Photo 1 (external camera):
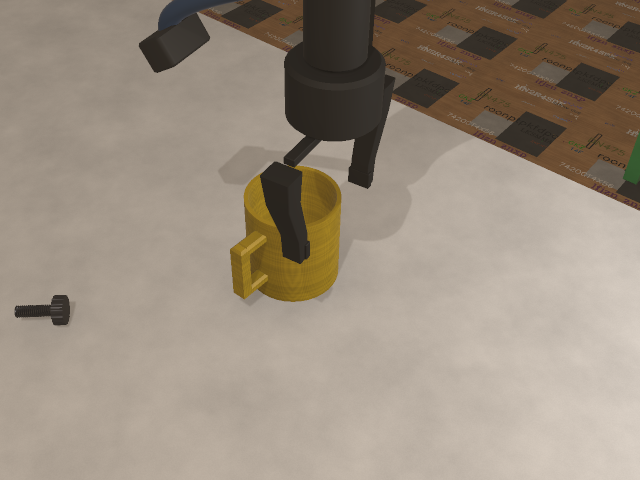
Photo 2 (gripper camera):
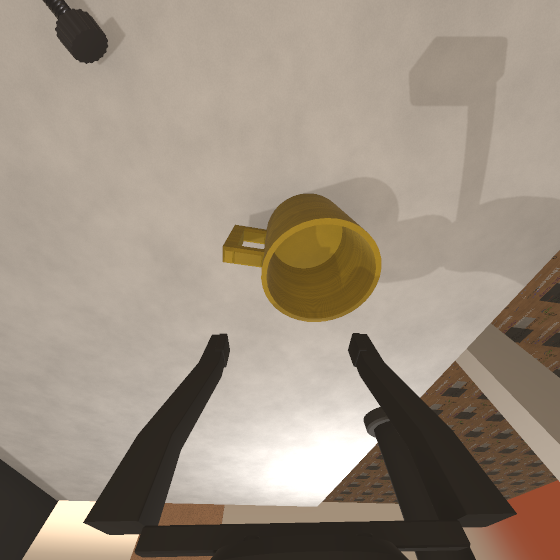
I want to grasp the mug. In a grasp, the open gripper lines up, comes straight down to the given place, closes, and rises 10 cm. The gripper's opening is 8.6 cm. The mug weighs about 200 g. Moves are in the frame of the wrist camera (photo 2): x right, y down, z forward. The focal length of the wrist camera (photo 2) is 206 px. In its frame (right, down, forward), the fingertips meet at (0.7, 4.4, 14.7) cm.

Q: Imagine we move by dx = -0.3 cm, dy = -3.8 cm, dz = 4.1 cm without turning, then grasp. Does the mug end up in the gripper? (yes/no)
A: no

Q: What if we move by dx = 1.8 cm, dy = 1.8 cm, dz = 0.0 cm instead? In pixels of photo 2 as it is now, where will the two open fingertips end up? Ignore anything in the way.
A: (254, 366) and (374, 366)

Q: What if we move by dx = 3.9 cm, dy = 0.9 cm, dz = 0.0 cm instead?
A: (284, 354) and (404, 353)

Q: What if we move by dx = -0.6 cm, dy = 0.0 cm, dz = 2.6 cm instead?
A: (229, 332) and (332, 332)

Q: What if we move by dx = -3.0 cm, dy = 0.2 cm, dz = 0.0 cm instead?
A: (186, 344) and (307, 344)
